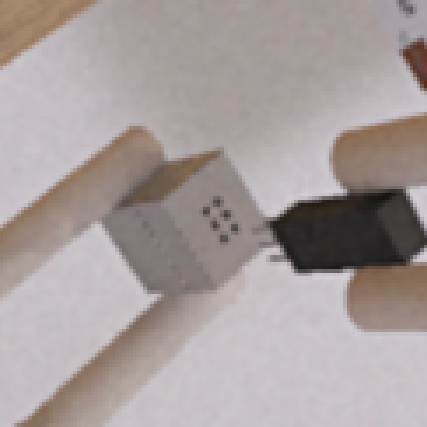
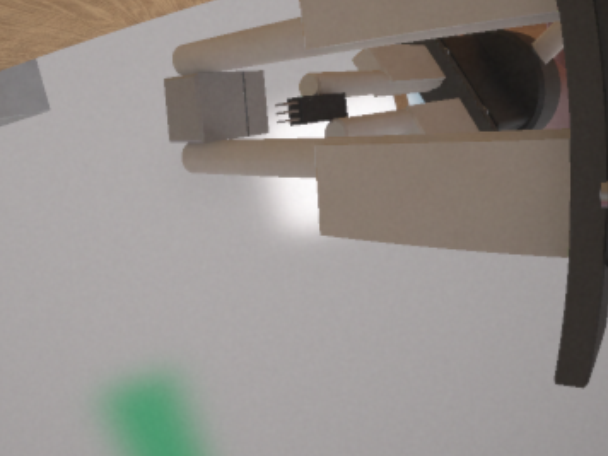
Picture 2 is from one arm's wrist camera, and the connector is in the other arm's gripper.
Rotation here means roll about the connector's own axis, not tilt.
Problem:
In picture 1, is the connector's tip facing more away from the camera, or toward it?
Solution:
Away
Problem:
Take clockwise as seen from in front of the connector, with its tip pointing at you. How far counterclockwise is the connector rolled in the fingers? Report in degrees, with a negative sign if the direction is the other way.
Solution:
-28
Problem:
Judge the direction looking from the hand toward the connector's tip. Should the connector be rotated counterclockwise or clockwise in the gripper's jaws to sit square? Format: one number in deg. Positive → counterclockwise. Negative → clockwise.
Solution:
-28
